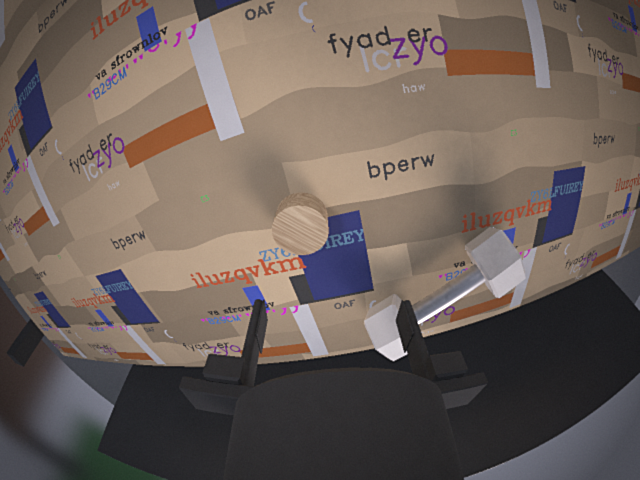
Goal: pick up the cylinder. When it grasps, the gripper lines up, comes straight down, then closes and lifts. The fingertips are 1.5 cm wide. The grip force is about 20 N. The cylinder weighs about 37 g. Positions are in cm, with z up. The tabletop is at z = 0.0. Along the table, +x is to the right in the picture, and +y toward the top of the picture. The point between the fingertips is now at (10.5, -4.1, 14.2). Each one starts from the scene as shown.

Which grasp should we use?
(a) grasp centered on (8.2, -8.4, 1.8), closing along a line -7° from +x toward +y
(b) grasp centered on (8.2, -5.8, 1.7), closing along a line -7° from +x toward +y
(b)

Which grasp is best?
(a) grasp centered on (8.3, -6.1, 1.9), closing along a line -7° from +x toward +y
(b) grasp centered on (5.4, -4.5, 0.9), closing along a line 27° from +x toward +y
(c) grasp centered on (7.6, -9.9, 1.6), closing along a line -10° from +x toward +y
(a)

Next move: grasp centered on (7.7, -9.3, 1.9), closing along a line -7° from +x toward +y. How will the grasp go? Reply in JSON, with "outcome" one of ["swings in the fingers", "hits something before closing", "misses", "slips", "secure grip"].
{"outcome": "misses"}

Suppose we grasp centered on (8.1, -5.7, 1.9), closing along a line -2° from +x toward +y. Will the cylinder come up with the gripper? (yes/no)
yes

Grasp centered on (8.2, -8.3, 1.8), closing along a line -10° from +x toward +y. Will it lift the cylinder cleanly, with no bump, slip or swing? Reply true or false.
false

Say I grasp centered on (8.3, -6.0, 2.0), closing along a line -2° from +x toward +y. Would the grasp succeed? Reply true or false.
true
